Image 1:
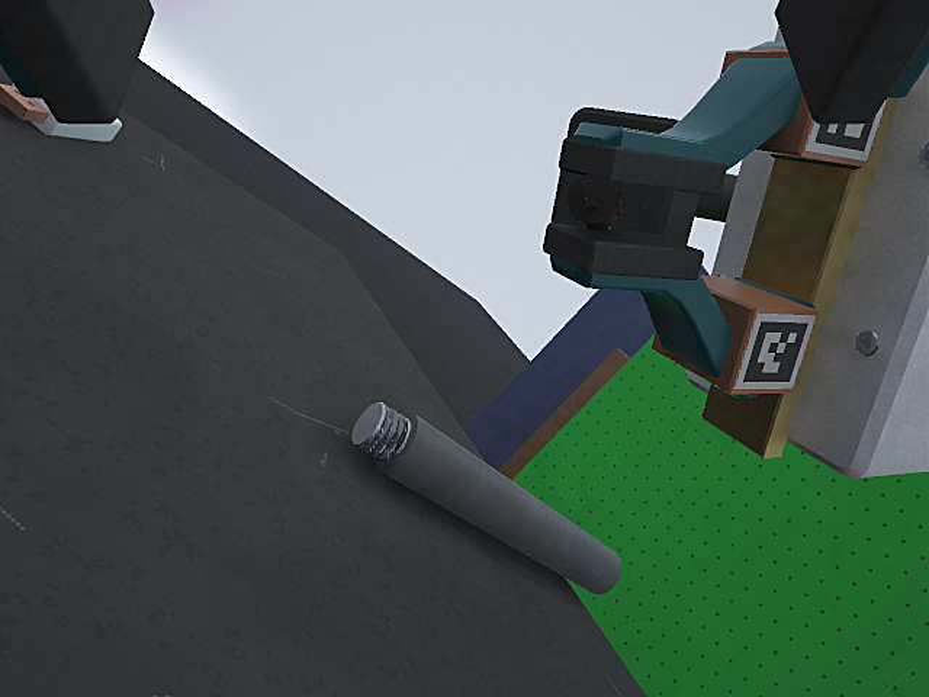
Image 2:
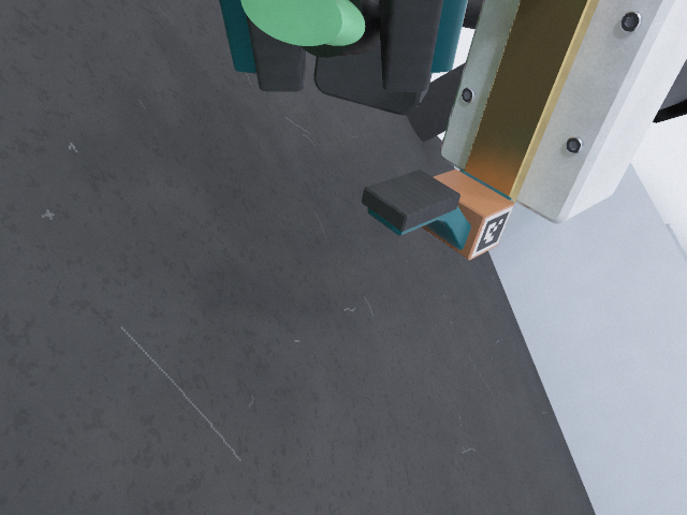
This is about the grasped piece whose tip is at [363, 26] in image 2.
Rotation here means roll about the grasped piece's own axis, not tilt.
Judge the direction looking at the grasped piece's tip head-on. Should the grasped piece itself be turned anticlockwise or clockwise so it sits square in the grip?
Clockwise
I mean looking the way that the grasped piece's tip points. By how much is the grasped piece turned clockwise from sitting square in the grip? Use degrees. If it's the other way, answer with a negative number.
18
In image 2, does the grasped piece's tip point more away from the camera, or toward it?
Away
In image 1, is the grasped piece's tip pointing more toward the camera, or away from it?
Toward
